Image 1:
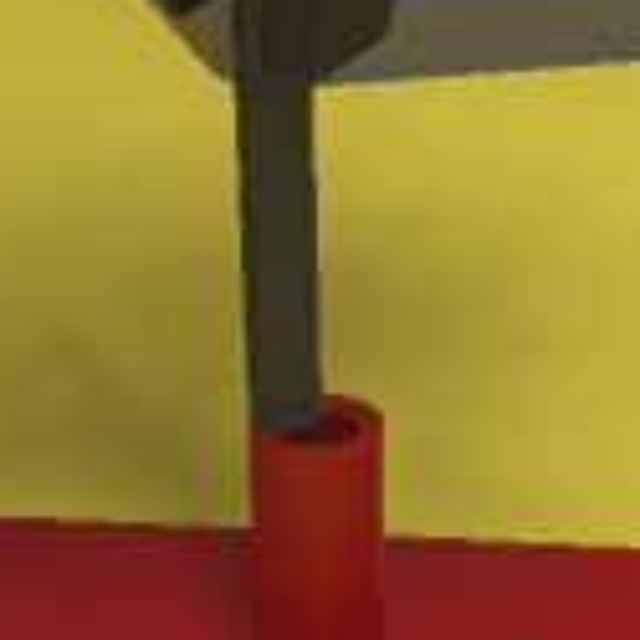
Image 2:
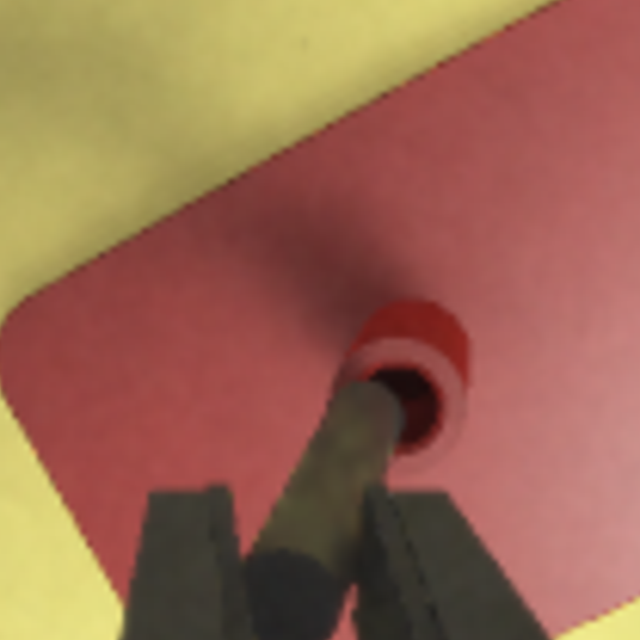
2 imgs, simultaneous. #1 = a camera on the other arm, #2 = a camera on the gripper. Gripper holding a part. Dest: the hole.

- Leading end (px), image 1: (285, 416)
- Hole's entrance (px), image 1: (316, 422)
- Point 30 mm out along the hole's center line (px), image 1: (313, 176)
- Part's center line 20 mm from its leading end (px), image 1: (279, 255)
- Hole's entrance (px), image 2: (396, 408)
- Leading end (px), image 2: (364, 417)
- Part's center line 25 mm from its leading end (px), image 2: (339, 478)
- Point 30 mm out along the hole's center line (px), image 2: (374, 478)
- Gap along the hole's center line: 0.2 mm
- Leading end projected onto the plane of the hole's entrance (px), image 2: (365, 417)
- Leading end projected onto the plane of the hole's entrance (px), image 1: (285, 418)
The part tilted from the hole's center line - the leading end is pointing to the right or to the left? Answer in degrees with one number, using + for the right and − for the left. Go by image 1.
1
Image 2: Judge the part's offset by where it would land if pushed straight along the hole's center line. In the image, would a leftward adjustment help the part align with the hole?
No
